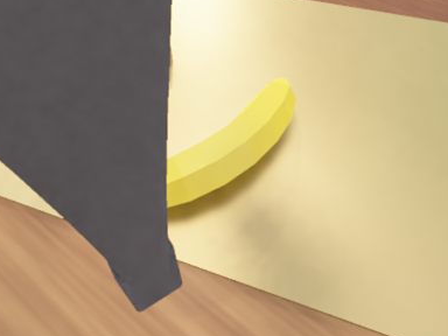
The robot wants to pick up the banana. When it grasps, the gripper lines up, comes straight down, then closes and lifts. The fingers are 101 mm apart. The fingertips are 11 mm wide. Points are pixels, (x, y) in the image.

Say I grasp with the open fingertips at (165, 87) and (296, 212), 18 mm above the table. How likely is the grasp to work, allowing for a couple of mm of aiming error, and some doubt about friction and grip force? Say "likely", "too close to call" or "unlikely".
too close to call
